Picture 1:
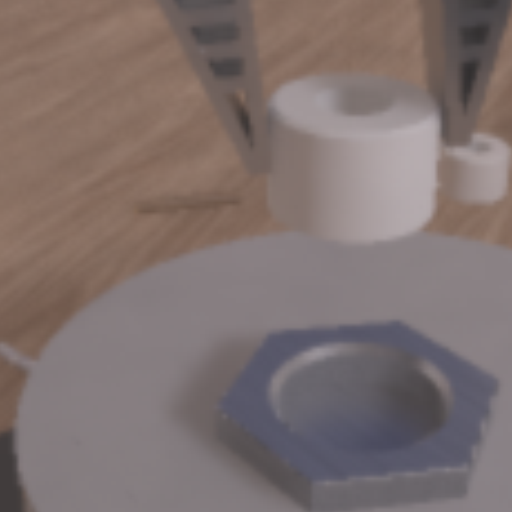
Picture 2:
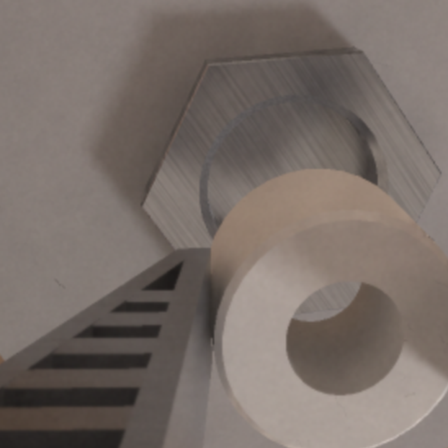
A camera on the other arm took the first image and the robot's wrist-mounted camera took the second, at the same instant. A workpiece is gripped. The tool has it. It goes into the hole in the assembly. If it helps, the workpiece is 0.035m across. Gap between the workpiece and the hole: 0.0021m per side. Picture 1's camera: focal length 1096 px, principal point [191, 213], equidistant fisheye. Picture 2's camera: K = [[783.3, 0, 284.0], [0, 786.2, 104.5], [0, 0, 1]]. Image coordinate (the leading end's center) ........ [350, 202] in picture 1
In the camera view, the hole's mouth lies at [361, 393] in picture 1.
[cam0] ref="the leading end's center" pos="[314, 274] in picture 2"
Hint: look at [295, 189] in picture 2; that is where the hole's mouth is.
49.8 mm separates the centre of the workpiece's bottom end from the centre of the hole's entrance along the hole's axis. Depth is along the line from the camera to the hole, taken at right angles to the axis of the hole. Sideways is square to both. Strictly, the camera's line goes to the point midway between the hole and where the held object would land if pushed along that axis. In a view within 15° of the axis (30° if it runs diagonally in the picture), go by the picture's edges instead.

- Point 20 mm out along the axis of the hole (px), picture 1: [366, 321]
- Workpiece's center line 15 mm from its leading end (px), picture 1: [353, 136]
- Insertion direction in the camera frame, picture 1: [0.03, 0.89, 0.45]
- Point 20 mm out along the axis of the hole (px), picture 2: [311, 217]
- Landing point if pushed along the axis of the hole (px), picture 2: [273, 190]
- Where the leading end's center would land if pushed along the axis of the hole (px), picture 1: [340, 394]
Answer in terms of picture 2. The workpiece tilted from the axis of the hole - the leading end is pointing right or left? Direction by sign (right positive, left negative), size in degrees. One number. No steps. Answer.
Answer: 0
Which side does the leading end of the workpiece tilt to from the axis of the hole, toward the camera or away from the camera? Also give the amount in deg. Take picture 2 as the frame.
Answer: 0°
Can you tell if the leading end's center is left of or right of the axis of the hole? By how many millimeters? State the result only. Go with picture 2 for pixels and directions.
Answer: 4 mm left
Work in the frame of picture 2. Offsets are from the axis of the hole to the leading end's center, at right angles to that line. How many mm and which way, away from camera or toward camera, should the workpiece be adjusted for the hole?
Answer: 2 mm away from the camera.
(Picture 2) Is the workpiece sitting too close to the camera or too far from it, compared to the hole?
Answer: Too close
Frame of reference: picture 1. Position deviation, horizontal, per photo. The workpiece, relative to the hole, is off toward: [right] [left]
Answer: Left
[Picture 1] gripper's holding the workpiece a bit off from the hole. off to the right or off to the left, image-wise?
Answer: to the left
